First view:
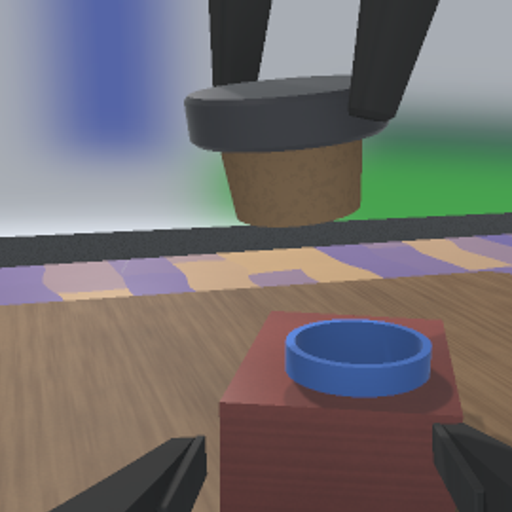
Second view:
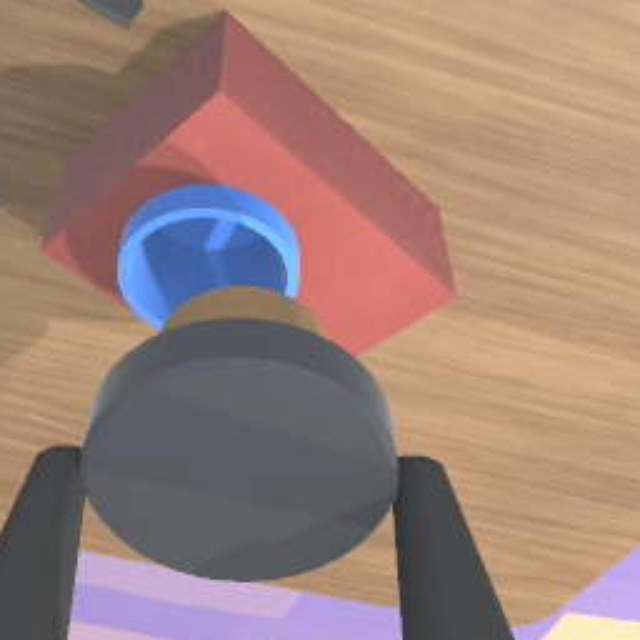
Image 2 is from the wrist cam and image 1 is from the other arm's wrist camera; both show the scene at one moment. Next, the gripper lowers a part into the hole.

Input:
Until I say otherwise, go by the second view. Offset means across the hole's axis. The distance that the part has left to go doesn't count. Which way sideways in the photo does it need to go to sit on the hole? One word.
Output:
left
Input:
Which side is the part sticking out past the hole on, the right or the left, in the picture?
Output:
right
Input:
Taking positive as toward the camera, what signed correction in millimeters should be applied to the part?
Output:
-12.9 mm
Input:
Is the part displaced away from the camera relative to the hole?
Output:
No
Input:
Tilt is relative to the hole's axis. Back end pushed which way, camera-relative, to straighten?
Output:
Away from the camera.
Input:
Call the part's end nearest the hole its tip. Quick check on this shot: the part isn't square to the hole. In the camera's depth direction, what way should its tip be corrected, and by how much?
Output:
Toward the camera, 9.1°
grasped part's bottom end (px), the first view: (298, 209)
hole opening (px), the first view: (358, 341)
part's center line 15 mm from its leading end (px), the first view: (291, 138)
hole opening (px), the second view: (207, 279)
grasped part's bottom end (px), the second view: (243, 358)
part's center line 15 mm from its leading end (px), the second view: (240, 428)
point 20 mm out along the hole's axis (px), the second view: (201, 361)
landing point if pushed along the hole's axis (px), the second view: (247, 227)
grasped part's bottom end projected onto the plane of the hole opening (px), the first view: (295, 343)
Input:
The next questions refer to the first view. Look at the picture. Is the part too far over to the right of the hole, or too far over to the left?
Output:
left
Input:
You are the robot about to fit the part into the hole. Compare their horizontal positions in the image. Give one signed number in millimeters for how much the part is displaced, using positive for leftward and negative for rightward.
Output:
+14.2 mm
